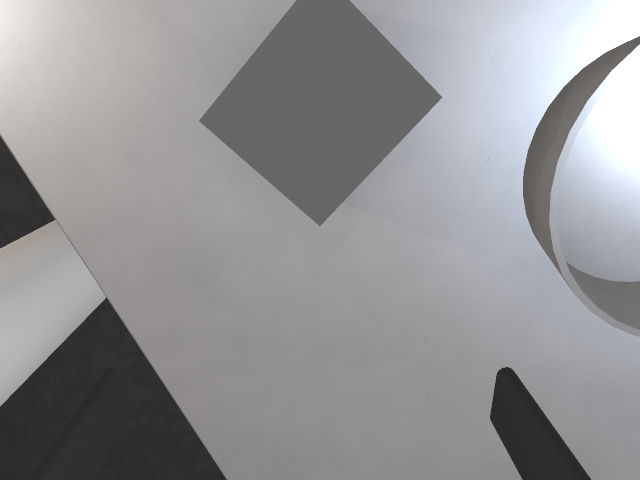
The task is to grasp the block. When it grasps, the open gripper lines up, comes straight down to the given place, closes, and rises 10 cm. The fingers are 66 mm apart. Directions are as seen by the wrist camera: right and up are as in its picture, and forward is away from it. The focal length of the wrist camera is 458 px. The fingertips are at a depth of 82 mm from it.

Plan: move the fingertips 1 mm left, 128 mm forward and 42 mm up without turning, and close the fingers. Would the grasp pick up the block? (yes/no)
no
